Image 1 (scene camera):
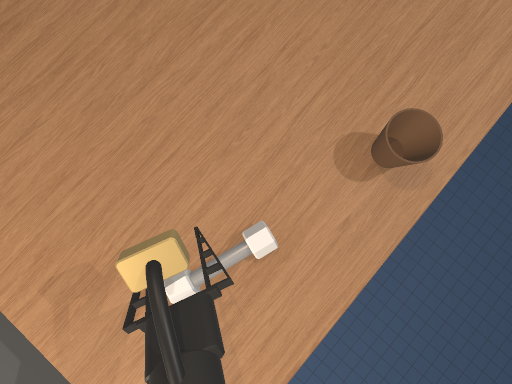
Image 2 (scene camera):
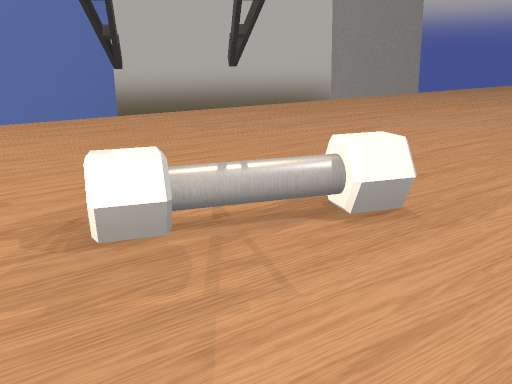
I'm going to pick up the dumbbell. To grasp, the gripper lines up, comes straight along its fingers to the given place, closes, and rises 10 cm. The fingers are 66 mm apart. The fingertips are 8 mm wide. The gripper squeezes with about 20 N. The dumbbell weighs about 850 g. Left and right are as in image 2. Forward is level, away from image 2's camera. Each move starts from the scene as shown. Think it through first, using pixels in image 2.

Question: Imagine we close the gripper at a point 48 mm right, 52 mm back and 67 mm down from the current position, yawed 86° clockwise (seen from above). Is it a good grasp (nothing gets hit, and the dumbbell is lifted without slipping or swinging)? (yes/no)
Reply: Open fingertips: [241, 172] and [271, 199]
Their height above the table: 20 mm
Way in: clear.
The fingers overlap it by 23 mm from their tips.
Width at the pads: 24 mm
Once gripped, the pads press on it head-on.
Weight: about 850 g
Center of mass: [255, 181]
The pads can hold that.
Answer: yes

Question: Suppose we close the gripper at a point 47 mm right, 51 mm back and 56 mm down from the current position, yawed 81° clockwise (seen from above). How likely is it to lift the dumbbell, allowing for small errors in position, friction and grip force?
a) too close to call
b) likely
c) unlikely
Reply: Open fingertips: [234, 154] and [274, 176]
Their height above the table: 31 mm
Way in: clear.
The fingers overlap it by 7 mm from their tips.
They meet a corner or a slope.
That's too steep for friction to hold.
Answer: c

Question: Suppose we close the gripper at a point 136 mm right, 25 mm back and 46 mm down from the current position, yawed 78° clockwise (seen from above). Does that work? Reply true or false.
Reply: Open fingertips: [368, 130] and [440, 144]
Their height above the table: 41 mm
Way in: clear.
The fingers overlap it by 7 mm from their tips.
They meet a corner or a slope.
That's too steep for friction to hold.
Answer: false

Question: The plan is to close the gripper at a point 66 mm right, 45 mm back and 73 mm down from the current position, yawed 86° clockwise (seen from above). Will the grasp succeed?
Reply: Open fingertips: [269, 177] and [305, 205]
Their height above the table: 15 mm
Way in: clear.
The fingers overlap it by 31 mm from their tips.
Width at the pads: 24 mm
Once gripped, the pads press on it head-on.
Weight: about 850 g
Center of mass: [255, 181]
The pads can hold that.
Answer: Yes.

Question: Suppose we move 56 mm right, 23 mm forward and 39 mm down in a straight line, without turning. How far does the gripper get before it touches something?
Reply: Path of the gripper's tip: [176, 62] to [266, 119]
Height above the table: 87 mm to 48 mm
Nothing is in the way.
Answer: All the way
